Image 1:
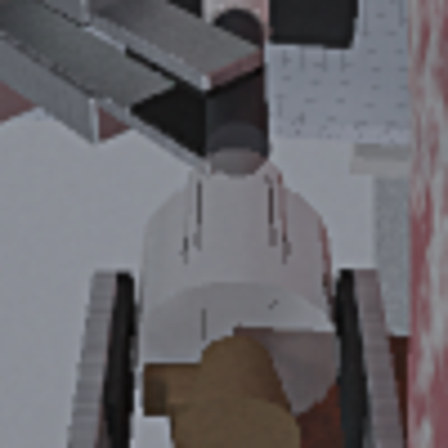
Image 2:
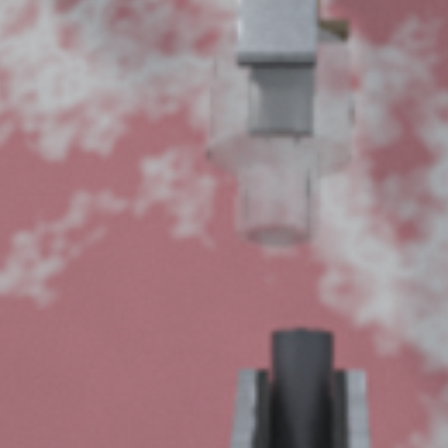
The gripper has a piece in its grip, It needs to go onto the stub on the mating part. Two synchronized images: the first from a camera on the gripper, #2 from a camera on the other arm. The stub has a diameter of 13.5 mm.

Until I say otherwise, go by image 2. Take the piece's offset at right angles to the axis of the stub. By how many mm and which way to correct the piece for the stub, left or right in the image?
5.7 mm right

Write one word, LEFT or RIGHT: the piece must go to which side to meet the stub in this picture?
RIGHT

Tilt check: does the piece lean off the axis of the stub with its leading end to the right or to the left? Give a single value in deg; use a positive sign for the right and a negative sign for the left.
0

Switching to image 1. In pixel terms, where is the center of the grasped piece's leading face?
(234, 189)

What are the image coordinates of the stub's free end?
(237, 150)

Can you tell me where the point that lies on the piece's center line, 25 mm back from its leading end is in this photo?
(235, 276)

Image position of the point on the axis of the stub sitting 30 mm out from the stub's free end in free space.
(238, 242)

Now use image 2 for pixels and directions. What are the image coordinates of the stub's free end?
(302, 333)

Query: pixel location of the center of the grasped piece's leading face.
(277, 237)

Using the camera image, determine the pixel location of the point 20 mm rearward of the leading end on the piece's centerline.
(279, 152)

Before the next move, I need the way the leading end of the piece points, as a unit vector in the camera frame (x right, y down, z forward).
[-0.01, 0.97, -0.24]

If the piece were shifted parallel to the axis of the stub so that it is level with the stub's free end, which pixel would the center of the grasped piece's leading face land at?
(275, 333)

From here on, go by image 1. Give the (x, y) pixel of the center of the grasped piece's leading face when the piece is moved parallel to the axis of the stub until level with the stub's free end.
(234, 127)

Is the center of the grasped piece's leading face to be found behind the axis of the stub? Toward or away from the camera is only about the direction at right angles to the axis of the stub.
no

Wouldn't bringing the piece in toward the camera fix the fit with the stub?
No
